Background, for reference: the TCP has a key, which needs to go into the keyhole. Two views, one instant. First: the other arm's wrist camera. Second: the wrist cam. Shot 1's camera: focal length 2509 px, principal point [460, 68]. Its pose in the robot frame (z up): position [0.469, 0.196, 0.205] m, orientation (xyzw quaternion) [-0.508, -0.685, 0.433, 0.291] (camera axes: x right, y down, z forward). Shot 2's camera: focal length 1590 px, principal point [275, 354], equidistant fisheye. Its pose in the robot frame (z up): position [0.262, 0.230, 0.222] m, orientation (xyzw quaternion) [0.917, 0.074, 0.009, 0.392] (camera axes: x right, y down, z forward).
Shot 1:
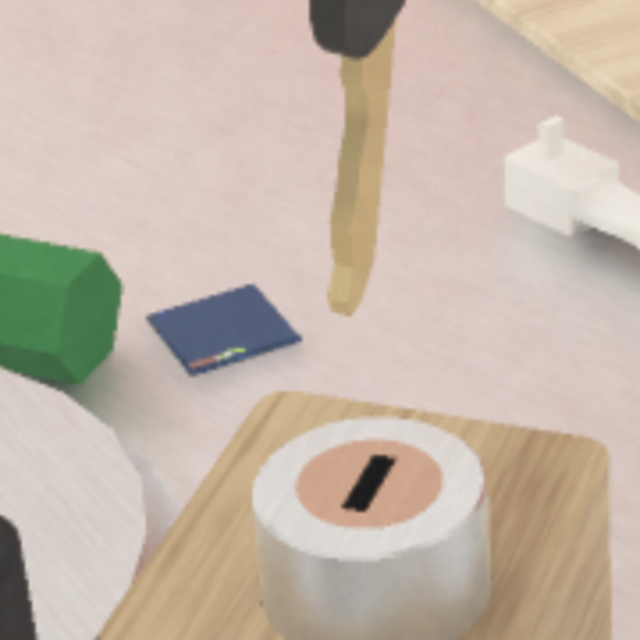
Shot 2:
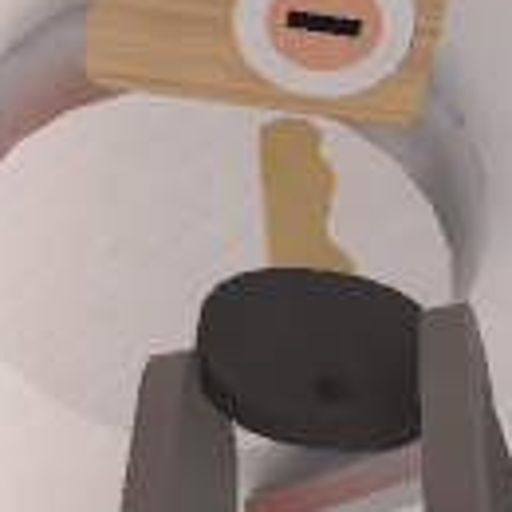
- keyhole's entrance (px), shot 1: [369, 483]
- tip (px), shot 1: [346, 306]
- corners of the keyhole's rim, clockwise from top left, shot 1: [372, 454], [398, 458], [365, 513], [340, 508]
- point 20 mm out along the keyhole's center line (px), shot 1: [357, 316]
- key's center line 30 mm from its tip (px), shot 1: [367, 55]
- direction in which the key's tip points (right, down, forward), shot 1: [-0.09, 0.83, 0.55]
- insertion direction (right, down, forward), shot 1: [0.04, 0.89, 0.45]
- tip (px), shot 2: [294, 125]
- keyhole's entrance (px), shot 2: [324, 23]
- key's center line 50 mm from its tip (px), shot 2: [327, 387]
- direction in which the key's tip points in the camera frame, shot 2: [-0.05, -0.61, 0.79]
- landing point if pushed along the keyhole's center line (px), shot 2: [299, 35]
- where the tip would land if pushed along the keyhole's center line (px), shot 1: [357, 463]

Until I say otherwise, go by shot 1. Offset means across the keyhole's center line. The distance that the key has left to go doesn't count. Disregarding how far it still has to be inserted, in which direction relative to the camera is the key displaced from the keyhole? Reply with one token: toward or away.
away

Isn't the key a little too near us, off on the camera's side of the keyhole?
No

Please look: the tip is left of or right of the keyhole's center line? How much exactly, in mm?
left, 1 mm

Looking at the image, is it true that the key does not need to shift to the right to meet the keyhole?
No

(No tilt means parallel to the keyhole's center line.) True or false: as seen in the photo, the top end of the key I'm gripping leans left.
False

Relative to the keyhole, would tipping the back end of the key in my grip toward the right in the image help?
No

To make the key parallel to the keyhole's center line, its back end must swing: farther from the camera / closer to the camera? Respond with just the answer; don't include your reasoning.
farther

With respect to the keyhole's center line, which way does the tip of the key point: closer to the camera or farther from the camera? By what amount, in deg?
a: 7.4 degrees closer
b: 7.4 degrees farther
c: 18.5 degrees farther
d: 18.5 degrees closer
b

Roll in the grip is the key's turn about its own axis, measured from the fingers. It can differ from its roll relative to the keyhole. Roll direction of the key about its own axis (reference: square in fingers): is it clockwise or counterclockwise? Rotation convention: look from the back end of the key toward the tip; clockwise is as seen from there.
clockwise

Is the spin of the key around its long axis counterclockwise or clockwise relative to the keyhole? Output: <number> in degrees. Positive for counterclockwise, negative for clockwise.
-0.7

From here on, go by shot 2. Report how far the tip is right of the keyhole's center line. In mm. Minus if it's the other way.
-3

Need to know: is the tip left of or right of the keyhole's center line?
left

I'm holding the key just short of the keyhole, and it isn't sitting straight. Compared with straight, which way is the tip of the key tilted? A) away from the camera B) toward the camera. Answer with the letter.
A

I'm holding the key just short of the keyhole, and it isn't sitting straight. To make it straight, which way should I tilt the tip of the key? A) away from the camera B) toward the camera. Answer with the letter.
B
